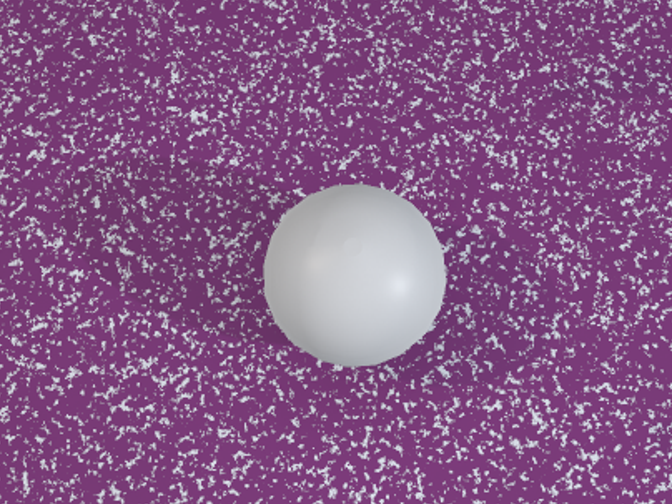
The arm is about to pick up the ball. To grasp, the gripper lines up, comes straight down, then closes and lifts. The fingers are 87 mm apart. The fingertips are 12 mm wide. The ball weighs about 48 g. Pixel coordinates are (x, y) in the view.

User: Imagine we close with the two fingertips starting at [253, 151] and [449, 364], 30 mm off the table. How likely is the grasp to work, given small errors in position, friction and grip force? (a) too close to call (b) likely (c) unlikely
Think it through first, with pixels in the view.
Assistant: Way in: clear.
The fingers overlap it by 23 mm from their tips.
Width at the pads: 51 mm
Once gripped, the pads press on it about 10° from head-on.
Weight: about 48 g
Center of mass: [354, 276], 2 mm horizontally from the middle of where it's gripped
The pads can hold that.
Answer: b
